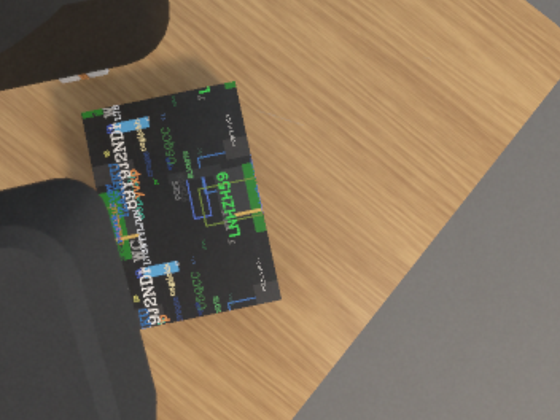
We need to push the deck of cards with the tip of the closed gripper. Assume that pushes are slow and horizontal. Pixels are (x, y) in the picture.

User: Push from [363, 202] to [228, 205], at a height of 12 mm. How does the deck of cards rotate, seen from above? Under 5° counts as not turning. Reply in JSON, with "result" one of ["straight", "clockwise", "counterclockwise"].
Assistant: {"result": "straight"}

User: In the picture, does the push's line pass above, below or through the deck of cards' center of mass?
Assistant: Through it

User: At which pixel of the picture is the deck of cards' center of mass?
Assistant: [180, 204]
